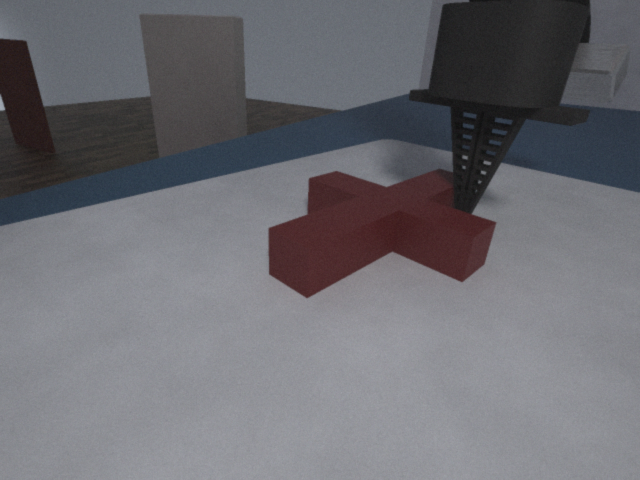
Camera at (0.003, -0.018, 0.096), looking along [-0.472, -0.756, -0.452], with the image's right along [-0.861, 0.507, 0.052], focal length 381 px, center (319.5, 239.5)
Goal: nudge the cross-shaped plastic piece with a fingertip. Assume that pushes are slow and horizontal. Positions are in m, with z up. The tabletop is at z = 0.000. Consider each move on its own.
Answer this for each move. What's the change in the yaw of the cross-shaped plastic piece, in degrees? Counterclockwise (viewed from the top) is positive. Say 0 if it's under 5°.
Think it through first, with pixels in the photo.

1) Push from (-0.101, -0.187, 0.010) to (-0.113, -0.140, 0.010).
Center of mass: (389, 217)
Path: (318, 216) to (388, 248)
Looking along the push, its line passes 0.028 m right of the center of mass.
Pushing on the right turns it counterclockwise.
Answer: 29

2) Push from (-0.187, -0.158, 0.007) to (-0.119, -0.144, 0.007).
Center of mass: (389, 217)
Path: (462, 215) to (391, 247)
Looking along the push, its line passes 0.018 m left of the center of mass.
Pushing on the left turns it clockwise.
Answer: -20
